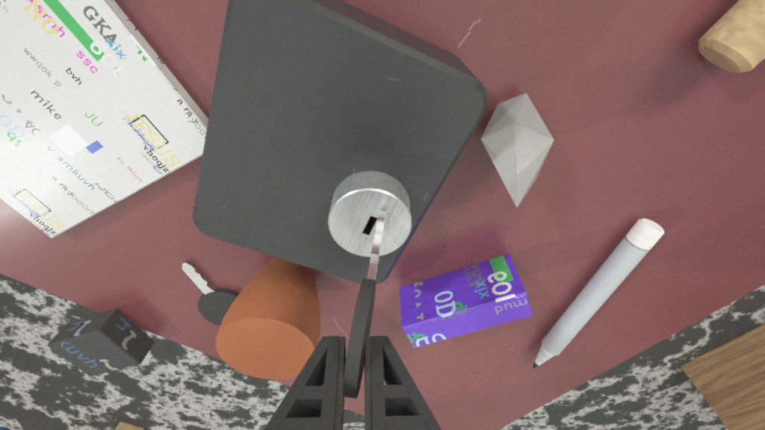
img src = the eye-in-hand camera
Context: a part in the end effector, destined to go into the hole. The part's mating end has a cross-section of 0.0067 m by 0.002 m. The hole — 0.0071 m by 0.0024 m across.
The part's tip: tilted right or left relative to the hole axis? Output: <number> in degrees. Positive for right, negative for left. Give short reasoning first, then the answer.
Tip at [382, 212]
30 mm back along its center line: [365, 312]
If it were straight, that would be at [382, 284]
The difference has a component of 16.8 px left
At about 4.12 px/mm, that's 16.8 / 4.12 = 4.1 mm
Its back end leans asin(4.1 / 30) = 8° that way, so its tip points right
=> 8
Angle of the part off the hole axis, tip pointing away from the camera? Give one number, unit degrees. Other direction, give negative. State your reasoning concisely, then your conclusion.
If it were straight, the part would be seen about 33° from end-on
It's seen about 61° from end-on
Its back end leans 61 - 33 = 28° away from the camera, so its tip points towards the camera
=> -28
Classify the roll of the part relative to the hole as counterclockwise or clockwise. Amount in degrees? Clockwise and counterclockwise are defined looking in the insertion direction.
20° counterclockwise
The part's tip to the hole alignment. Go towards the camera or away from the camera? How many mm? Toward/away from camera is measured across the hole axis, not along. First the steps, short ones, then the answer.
Tip at [382, 212], hole at [369, 225]
Gap along the axis ≈ 0.7 mm
Pushed straight in, it lands at [382, 211]
Its miss has a component of 14.6 px towards the camera
Scale that way ≈ 2.73 px/mm
Offset = 14.6 / 2.73 = 5.3 mm
=> 5.3 mm away
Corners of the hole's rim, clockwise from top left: [370, 215], [377, 218], [369, 235], [362, 232]
